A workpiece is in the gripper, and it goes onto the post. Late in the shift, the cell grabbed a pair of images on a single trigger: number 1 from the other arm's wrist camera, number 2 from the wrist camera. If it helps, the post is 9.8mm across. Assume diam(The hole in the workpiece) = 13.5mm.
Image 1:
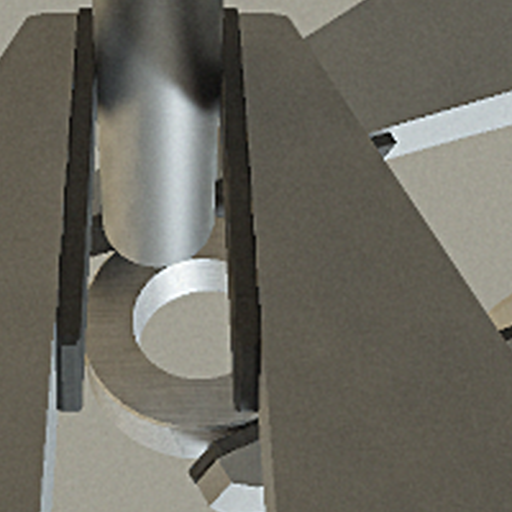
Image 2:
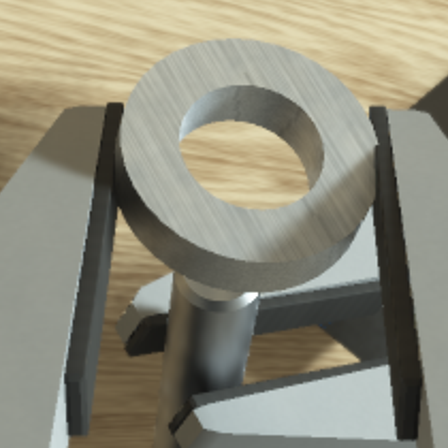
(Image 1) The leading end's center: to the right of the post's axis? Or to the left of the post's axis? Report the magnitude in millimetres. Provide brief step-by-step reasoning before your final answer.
Leading end at (201, 317), post at (158, 221)
Gap along the axis ≈ 24.2 mm
Pushed straight on, it lands at (205, 197)
Its miss has a component of 47.3 px right
Scale that way ≈ 11.34 px/mm
Offset = 47.3 / 11.34 = 4.2 mm
So: right, 4.2 mm
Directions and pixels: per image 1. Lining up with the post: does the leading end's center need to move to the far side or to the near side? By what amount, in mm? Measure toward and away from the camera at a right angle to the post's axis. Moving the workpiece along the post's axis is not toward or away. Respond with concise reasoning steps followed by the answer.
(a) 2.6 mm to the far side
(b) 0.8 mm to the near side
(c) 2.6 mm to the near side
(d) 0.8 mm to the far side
Image 1: leading end at (201, 317), post at (158, 221)
Image 2: leading end at (239, 180), post at (219, 268)
Let g be the gap along the axis, d the offset away from image 1's camera, and s the offset to the right in image 1
s ≈ 4.2 mm
In image 1 it looks 9.4 mm out along the axis: 0.48 g - 0.88 d + 0.02 s = 9.4
In image 2 it looks 0.5 mm across the axis (right is positive): -0.79 d + 0.61 s = 0.5
Solving: g = 24.2 mm, d = 2.6 mm
So: c
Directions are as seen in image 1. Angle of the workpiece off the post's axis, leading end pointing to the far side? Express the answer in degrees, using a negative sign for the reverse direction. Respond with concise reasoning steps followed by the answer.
Leading end at (201, 317)
10 mm back along its center line: (207, 367)
If it were straight, that would be at (199, 360)
The difference has a component of 6.9 px to the near side
At about 9.04 px/mm, that's 6.9 / 9.04 = 0.8 mm
Its rear end leans asin(0.8 / 10) = 5° that way, so its leading end points to the far side
So: 5
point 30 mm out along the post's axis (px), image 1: (158, 365)
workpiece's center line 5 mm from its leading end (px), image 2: (249, 152)
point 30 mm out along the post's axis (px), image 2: (246, 102)
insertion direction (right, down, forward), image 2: [-0.09, 0.58, 0.81]
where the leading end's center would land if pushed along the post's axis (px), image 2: (217, 308)
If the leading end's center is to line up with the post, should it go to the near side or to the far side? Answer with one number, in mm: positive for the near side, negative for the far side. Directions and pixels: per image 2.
-4.9
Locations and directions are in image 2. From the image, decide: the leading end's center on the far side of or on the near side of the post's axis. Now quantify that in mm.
near side, 4.9 mm
